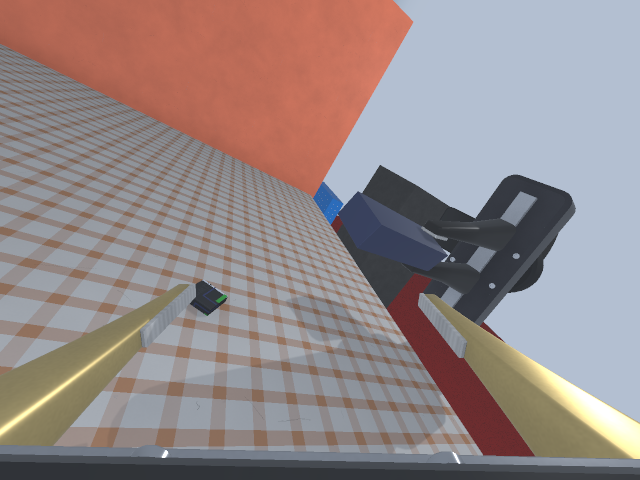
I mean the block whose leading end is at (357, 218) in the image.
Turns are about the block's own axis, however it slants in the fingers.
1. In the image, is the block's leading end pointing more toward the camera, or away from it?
toward
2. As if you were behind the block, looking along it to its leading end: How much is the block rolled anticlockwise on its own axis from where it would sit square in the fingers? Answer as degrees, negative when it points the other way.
15
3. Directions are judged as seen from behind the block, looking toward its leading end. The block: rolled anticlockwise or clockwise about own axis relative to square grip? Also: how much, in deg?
15° anticlockwise
